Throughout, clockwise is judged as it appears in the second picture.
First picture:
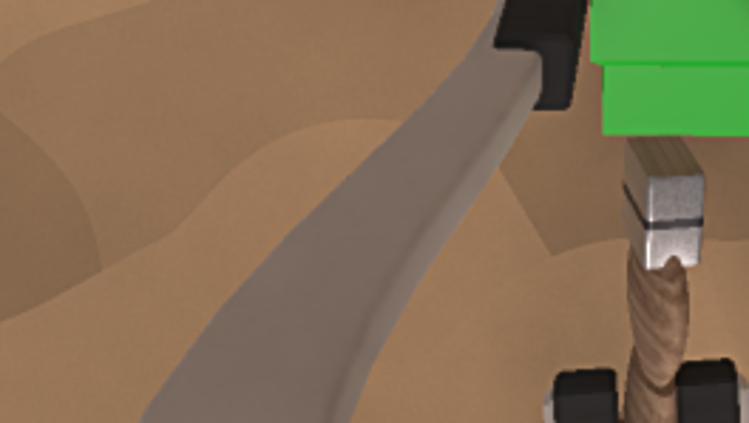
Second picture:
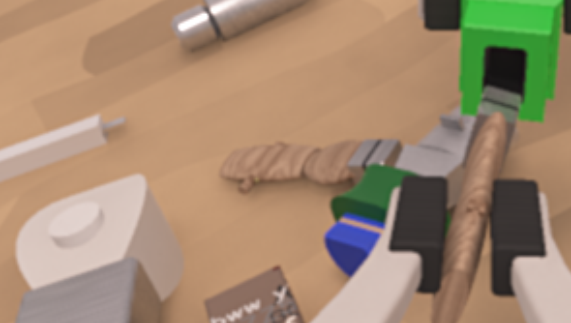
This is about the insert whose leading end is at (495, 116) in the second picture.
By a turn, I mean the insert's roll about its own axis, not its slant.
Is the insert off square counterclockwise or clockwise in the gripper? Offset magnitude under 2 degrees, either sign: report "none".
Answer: clockwise
